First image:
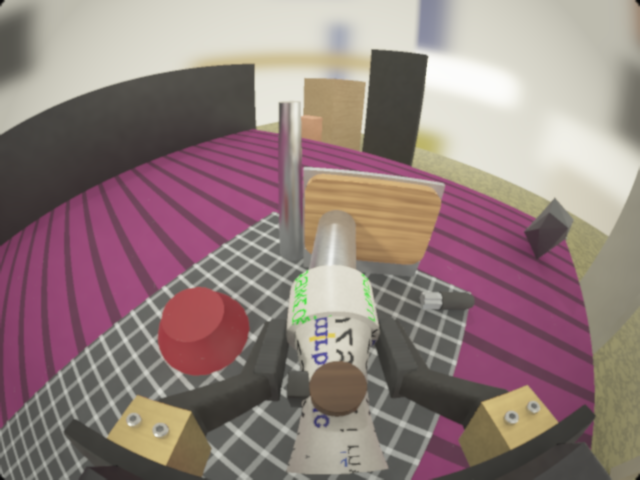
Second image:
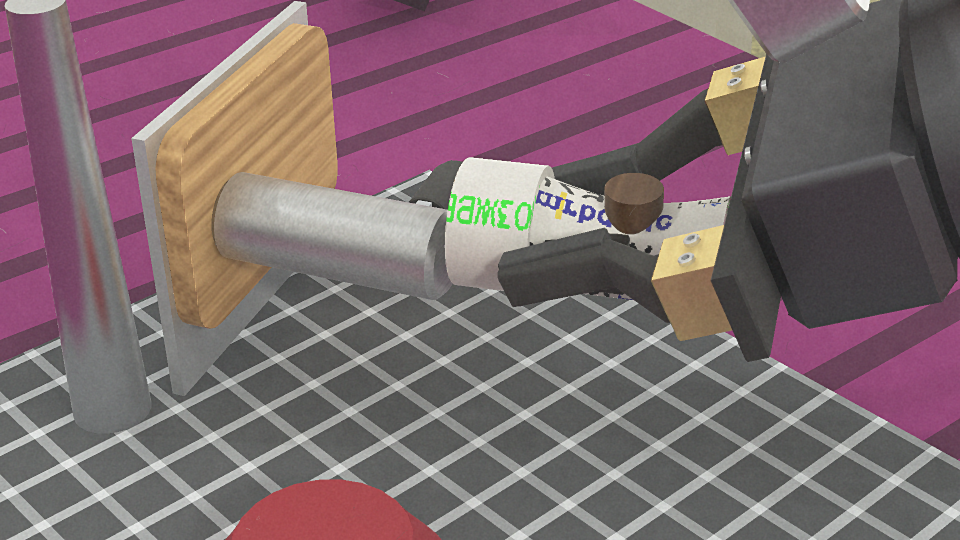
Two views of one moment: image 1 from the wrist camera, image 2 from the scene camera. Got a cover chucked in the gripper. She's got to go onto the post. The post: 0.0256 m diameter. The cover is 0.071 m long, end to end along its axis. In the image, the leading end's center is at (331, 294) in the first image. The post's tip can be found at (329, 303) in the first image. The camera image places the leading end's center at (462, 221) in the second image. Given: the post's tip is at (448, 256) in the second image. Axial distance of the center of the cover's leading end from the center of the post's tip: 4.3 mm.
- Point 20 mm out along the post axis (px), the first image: (325, 339)
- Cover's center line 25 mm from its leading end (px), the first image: (333, 344)
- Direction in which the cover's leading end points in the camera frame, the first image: [0.00, -0.60, 0.80]
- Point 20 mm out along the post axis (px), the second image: (515, 269)
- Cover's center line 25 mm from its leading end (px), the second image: (551, 231)
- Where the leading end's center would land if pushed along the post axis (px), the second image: (447, 218)
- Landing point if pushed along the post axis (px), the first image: (331, 287)
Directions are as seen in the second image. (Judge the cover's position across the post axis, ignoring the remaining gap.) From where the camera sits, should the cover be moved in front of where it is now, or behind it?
behind
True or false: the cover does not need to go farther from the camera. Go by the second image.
False
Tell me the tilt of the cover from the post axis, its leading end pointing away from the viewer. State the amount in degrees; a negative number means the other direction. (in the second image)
-4.9
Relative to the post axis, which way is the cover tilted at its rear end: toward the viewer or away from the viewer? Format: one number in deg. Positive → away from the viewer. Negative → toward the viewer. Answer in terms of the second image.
4.9
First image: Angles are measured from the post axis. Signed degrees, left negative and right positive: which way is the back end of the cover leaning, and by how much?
+6.2°
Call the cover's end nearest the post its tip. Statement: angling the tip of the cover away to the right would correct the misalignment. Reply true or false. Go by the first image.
true
